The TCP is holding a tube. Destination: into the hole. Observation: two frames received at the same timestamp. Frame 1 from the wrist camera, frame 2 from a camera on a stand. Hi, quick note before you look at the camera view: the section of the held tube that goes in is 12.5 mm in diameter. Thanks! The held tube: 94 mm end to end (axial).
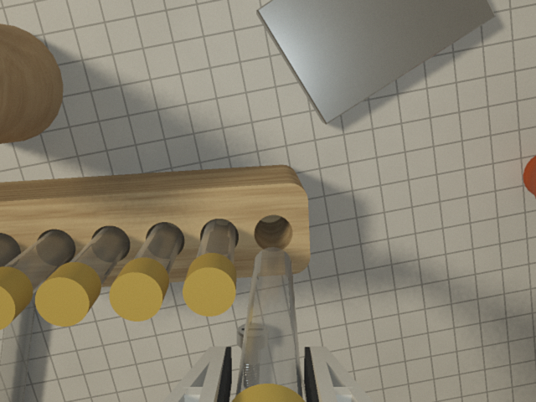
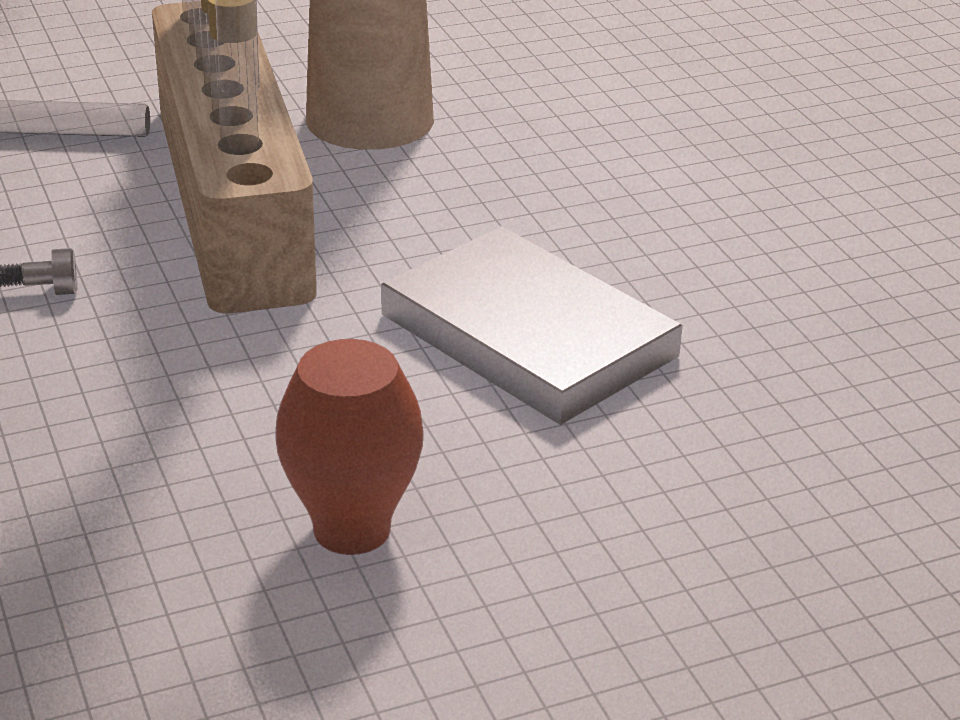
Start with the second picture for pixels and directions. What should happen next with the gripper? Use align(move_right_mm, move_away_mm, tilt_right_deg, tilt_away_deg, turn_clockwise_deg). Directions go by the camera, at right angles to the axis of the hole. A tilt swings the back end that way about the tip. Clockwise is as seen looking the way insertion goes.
align(1.6, -1.5, -1, -3, 0)
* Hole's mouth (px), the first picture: (273, 233)
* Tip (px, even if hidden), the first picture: (272, 264)
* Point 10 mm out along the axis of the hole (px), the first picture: (274, 241)
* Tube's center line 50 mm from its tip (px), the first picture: (270, 336)
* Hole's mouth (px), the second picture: (249, 174)
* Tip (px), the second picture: (239, 88)
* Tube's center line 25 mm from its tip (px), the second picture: (236, 12)
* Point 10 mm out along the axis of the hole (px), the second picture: (248, 146)
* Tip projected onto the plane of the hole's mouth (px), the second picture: (244, 172)
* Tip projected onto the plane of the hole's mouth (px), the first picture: (269, 237)
